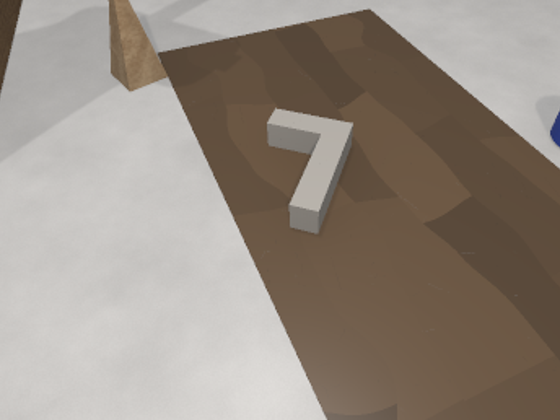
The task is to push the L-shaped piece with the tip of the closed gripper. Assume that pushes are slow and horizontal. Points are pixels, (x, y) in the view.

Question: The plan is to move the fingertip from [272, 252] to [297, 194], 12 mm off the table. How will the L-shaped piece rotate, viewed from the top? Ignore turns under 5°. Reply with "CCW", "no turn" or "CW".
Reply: no turn
